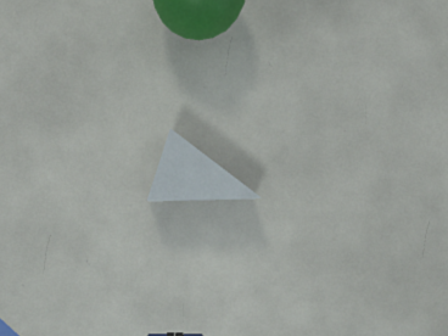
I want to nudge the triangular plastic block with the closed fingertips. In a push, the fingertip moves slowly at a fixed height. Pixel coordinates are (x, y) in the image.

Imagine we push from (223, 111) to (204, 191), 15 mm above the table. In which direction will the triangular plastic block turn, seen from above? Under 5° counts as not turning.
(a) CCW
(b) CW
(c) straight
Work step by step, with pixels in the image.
In the image, it goes mostly down.
The center of mass is at (192, 177).
The push's line passes right of the center of mass.
Pushing down, right of the center of mass, turns it clockwise.
Answer: b
